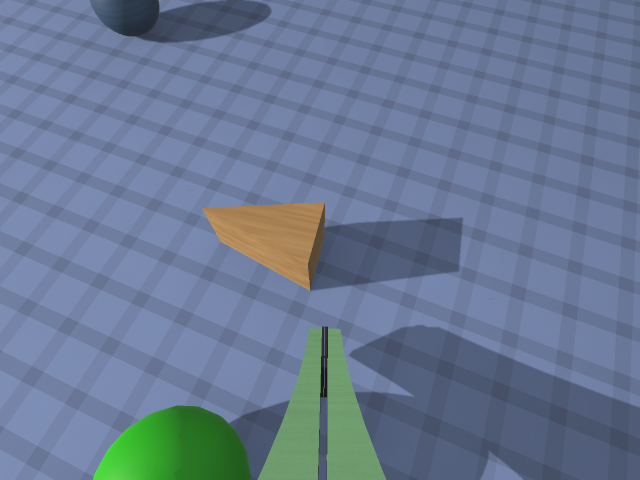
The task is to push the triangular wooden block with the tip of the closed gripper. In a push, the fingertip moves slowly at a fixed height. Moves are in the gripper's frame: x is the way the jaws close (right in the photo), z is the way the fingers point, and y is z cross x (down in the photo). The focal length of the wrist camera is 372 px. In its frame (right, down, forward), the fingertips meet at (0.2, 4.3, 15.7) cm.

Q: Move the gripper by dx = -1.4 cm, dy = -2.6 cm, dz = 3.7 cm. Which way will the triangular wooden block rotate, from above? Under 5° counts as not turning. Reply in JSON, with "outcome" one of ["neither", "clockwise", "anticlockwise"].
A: {"outcome": "anticlockwise"}

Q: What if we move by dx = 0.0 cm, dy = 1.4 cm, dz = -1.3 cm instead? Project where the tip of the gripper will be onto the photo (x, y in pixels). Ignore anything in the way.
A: (323, 388)
